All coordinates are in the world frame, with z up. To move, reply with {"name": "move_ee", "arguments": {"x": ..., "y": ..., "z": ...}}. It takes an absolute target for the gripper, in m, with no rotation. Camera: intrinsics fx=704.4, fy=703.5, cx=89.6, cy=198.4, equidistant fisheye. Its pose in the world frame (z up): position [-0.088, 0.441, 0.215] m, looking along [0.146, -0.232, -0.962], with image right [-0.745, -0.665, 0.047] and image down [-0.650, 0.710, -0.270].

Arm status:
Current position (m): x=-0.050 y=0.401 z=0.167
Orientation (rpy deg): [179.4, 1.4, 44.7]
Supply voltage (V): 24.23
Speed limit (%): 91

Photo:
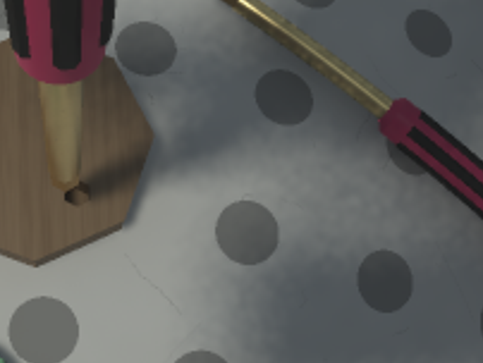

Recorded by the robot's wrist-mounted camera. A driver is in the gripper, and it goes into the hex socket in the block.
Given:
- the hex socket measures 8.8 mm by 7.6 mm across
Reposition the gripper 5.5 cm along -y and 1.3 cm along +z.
{"name": "move_ee", "arguments": {"x": -0.050, "y": 0.346, "z": 0.180}}
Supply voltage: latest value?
24.23 V
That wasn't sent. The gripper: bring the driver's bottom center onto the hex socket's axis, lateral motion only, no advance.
{"name": "move_ee", "arguments": {"x": -0.051, "y": 0.396, "z": 0.167}}
